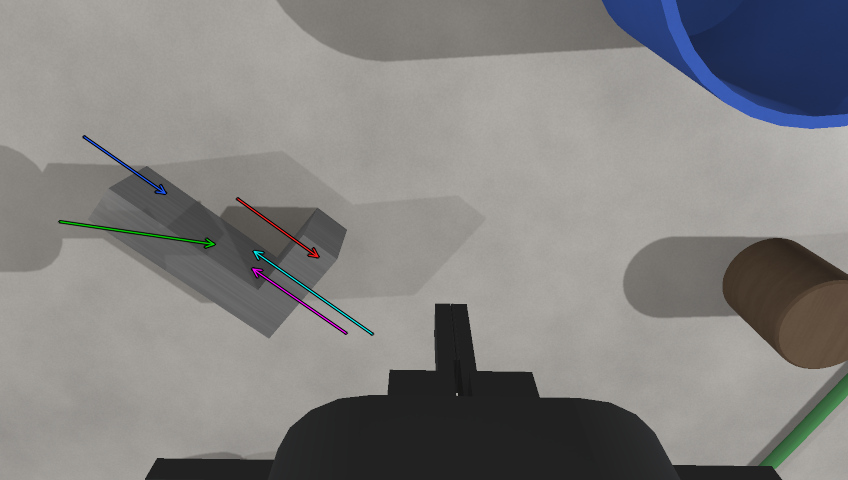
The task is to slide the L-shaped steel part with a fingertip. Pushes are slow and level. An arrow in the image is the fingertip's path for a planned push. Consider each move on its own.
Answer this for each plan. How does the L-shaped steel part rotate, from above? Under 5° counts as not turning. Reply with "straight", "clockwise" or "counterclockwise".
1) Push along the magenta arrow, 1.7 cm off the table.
straight
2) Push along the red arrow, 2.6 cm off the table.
clockwise
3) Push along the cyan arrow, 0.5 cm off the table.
straight
